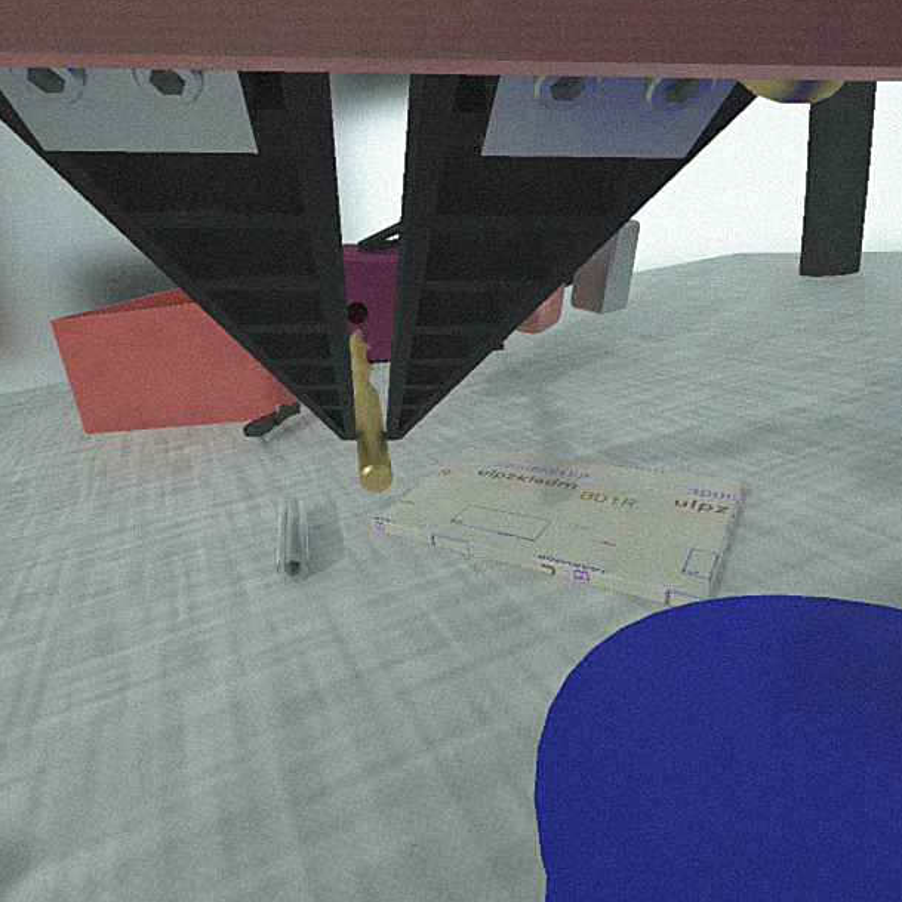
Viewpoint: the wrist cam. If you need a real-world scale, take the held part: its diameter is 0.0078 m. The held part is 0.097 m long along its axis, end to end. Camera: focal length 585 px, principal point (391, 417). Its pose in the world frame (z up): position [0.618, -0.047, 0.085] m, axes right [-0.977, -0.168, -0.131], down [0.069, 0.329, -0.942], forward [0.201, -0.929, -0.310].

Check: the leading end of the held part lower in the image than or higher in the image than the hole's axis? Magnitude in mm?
5.7 mm lower
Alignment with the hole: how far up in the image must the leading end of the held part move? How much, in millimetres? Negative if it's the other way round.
5.7
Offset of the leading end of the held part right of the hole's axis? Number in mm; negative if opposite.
0.7
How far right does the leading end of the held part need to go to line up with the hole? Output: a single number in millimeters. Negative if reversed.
-0.7
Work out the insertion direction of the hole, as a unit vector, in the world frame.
[0.19, -0.98, 0.11]
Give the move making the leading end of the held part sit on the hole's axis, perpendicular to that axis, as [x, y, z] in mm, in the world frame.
[-0.1, 0.6, 5.7]
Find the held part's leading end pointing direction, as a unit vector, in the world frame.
[0.24, -0.96, 0.17]
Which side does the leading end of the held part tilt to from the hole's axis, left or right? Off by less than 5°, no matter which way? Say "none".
none
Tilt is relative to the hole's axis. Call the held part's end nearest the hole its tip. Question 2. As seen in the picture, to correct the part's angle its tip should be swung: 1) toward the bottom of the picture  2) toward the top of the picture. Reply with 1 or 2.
1
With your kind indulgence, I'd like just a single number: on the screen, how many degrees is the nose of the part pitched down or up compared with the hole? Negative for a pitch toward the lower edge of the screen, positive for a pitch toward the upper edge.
+3°
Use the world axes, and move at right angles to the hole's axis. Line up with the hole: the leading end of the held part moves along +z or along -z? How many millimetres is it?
5.7 mm +z
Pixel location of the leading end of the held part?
(358, 338)
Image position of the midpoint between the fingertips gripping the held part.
(371, 432)
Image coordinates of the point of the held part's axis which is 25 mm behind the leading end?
(361, 363)
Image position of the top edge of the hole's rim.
(356, 301)
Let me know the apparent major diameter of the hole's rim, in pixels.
23
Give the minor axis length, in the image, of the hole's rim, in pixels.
22
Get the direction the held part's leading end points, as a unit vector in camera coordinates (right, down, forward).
[-0.09, -0.46, 0.89]
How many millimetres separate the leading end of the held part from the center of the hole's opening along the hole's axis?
Unclear when looking along the axis: roughly 0 to 21 mm. A side view would help.
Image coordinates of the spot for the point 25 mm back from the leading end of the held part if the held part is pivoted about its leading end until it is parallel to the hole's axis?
(357, 360)
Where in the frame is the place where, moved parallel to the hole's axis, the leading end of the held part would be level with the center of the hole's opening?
(359, 327)
